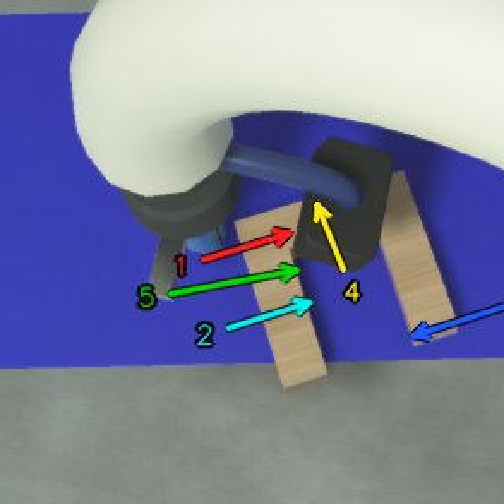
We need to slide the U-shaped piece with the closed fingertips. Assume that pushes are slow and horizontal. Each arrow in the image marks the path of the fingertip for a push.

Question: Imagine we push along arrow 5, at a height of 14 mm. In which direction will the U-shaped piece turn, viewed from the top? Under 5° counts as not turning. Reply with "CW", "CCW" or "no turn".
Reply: no turn
